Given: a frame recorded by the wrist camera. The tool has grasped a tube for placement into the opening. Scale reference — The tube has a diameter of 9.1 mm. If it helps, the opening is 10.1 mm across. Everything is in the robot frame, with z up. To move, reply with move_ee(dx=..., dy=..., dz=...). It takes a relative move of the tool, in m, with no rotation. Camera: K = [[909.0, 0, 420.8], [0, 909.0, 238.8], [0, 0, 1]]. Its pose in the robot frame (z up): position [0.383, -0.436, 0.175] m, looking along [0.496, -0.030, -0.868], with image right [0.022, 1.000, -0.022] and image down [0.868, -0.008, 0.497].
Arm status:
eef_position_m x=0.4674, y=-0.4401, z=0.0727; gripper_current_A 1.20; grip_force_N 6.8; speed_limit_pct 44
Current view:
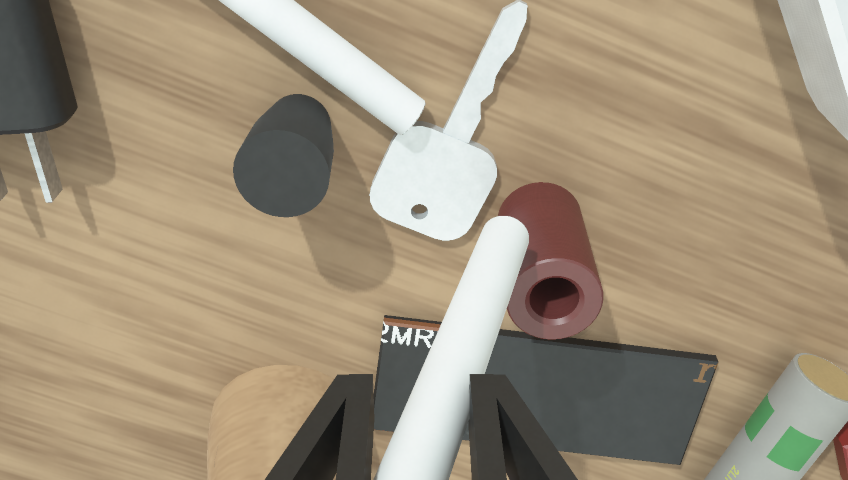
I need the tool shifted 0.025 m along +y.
move_ee(dx=0.0000, dy=0.0250, dz=0.0000)
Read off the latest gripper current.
1.20 A
